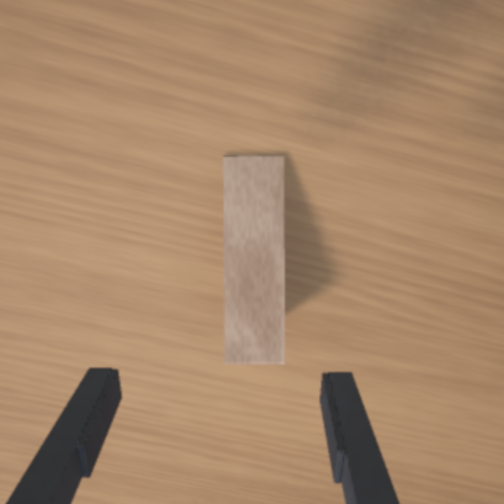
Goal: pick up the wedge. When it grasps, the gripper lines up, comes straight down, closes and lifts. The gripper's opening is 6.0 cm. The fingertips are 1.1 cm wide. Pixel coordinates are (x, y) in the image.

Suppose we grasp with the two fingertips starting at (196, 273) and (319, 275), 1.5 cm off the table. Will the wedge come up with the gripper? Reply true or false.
true
